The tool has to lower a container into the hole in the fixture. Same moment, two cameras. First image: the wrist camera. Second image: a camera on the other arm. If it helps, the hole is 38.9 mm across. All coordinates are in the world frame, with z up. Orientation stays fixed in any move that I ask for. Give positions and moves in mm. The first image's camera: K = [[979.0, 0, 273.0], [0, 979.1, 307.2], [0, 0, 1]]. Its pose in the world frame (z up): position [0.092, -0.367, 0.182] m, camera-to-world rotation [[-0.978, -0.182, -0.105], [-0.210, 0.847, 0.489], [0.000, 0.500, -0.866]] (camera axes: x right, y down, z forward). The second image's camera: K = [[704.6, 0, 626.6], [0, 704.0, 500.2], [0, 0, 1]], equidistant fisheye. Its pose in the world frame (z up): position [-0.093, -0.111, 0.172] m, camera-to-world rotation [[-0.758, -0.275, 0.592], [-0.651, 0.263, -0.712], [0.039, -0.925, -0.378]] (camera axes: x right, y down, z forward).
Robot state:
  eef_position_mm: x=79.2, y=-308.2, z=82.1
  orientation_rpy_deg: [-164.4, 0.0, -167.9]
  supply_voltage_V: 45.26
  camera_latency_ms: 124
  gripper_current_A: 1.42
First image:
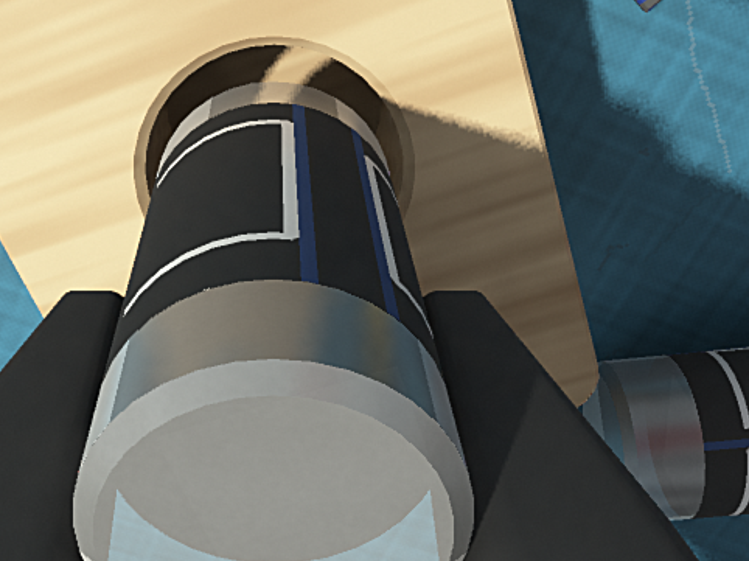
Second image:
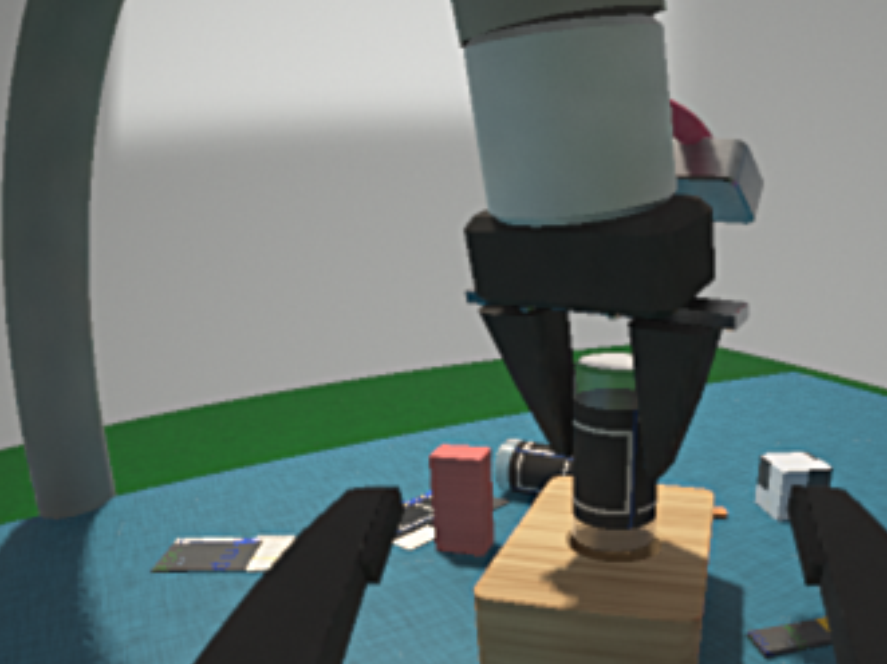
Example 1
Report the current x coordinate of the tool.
79.2 mm
